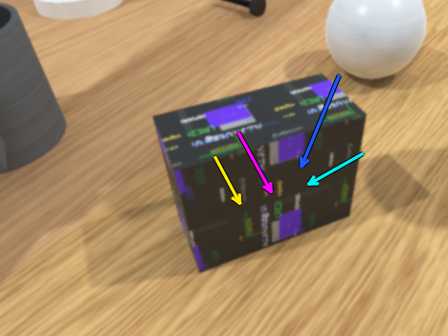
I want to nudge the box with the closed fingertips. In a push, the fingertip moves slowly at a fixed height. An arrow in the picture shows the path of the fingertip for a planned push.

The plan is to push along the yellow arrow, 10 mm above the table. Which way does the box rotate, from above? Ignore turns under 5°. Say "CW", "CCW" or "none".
CCW
